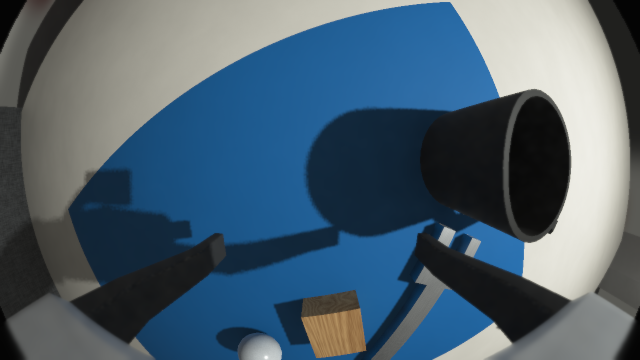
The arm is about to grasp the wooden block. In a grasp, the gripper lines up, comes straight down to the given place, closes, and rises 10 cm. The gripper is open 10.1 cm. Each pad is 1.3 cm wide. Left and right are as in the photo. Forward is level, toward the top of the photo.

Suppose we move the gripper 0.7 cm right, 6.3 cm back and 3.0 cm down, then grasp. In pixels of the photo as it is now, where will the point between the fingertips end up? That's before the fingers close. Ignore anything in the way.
[330, 307]

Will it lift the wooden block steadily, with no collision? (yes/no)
yes

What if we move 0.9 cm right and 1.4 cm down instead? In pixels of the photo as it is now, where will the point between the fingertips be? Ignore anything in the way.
[337, 238]

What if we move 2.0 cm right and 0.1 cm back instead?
[360, 250]
